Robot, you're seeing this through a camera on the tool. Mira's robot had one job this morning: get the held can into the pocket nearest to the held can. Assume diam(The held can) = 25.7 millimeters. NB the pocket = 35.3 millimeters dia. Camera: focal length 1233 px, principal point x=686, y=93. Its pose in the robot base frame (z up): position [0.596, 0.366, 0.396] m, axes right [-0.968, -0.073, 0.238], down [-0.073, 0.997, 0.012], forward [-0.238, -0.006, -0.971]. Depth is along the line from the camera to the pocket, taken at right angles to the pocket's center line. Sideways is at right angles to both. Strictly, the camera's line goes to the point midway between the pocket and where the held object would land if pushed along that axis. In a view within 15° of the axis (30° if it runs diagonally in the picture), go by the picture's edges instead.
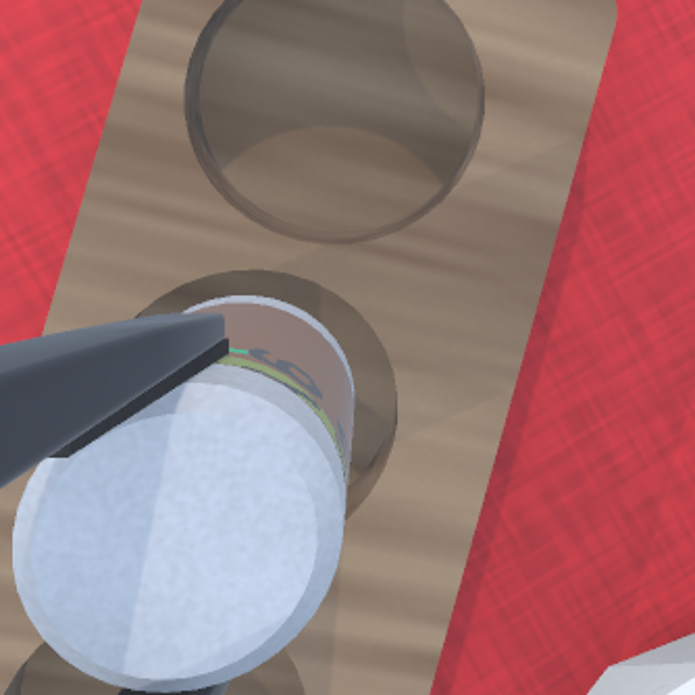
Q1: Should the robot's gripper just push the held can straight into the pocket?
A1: Yes. It's lined up and straight, so push it straight in.
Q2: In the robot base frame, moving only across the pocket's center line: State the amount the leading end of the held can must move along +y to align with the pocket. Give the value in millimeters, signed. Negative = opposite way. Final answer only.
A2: 2.5
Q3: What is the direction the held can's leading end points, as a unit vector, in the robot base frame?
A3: [0.00, 0.00, -1.00]
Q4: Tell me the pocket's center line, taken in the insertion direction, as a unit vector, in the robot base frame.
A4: [0.00, 0.00, -1.00]
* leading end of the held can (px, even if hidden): x=242, y=401
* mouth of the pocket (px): x=247, y=416
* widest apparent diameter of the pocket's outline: 314 px
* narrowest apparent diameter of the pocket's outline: 288 px
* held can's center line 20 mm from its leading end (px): x=220, y=450
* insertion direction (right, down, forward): [-0.24, -0.01, 0.97]
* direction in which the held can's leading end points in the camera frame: [-0.24, -0.01, 0.97]
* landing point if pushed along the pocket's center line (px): x=244, y=395
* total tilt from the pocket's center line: 0 degrees
